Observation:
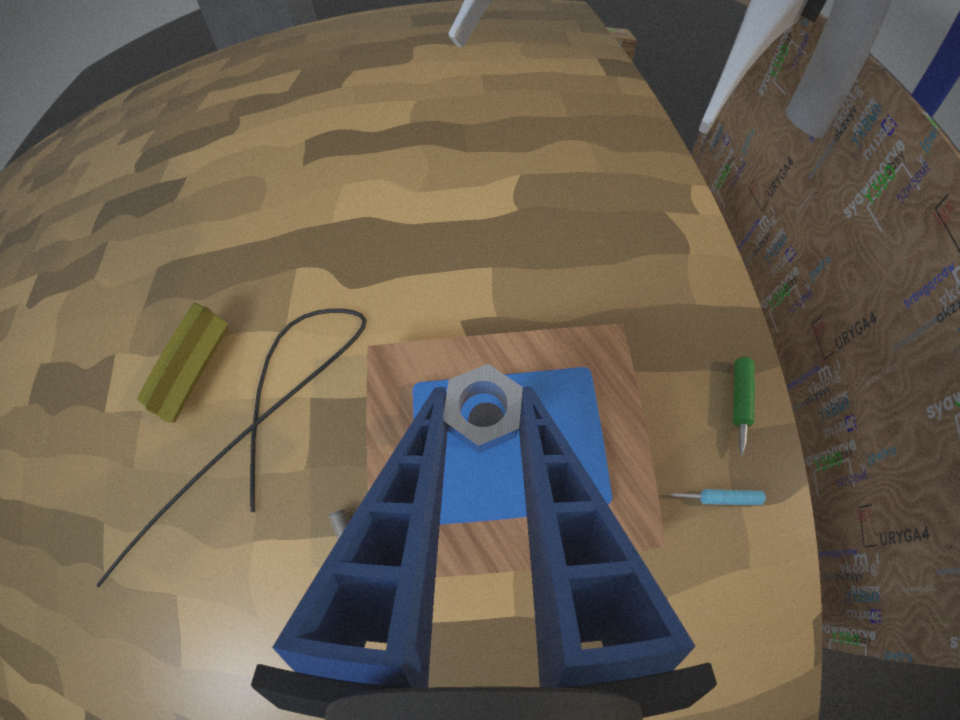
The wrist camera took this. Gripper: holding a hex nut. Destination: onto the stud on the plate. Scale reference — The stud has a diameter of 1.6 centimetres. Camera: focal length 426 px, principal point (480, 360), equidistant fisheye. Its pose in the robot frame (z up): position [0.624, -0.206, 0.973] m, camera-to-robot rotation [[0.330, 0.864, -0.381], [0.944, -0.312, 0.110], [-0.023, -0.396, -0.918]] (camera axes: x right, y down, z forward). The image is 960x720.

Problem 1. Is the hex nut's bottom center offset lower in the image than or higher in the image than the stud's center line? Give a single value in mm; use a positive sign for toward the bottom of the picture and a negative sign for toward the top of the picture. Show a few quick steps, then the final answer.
Bottom at (483, 414), stud at (486, 419)
Gap along the axis ≈ 24.8 mm
Pushed straight on, it lands at (484, 430)
Its miss has a component of 11.8 px toward the bottom of the picture
Scale that way ≈ 2.26 px/mm
Offset = 11.8 / 2.26 = 5.2 mm
=> 5.2
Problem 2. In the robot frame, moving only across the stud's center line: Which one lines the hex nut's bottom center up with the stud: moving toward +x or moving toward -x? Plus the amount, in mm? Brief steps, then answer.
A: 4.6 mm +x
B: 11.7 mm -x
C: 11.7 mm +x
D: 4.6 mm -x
Move to the right ≈ 0.9 mm, along [0.33, 0.94, 0.00]
Move toward the bottom of the picture ≈ -5.2 mm, along [0.94, -0.33, 0.00]
x: 0.9 × 0.33 + -5.2 × 0.94 = -4.6 mm
=> D
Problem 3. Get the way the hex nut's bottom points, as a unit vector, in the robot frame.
[0.00, -0.02, -1.00]
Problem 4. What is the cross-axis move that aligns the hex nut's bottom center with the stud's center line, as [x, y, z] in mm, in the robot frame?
[-4.6, 2.5, 0.0]
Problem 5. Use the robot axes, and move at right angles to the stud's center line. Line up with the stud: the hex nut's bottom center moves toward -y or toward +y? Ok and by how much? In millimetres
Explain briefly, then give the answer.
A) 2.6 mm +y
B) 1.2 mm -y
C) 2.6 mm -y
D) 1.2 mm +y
Move to the right ≈ 0.9 mm, along [0.33, 0.94, 0.00]
Move toward the bottom of the picture ≈ -5.2 mm, along [0.94, -0.33, 0.00]
y: 0.9 × 0.94 + -5.2 × -0.33 = 2.6 mm
=> A
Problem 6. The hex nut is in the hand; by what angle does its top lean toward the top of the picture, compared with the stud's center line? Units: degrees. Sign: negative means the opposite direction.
1
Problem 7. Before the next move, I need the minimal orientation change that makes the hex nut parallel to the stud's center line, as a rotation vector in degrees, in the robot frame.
[1, 0, 0]
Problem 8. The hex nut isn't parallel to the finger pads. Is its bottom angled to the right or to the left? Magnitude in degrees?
0°
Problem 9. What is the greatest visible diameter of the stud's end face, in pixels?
34
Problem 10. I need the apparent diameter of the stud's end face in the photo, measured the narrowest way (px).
32
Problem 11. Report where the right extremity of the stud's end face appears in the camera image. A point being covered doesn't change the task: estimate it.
(503, 418)
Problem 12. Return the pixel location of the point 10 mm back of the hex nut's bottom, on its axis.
(483, 406)
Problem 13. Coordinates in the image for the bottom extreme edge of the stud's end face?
(486, 435)
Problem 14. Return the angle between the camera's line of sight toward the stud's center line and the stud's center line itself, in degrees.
15
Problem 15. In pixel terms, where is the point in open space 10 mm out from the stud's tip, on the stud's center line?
(485, 412)
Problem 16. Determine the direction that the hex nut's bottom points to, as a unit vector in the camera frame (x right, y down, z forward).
[0.01, 0.40, 0.91]
